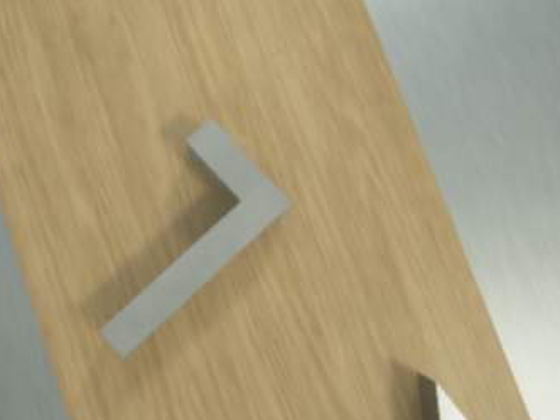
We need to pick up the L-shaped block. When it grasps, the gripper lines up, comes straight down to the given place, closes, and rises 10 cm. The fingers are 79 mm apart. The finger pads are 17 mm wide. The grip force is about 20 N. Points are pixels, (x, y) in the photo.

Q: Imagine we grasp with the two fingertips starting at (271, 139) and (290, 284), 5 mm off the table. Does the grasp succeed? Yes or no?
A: No
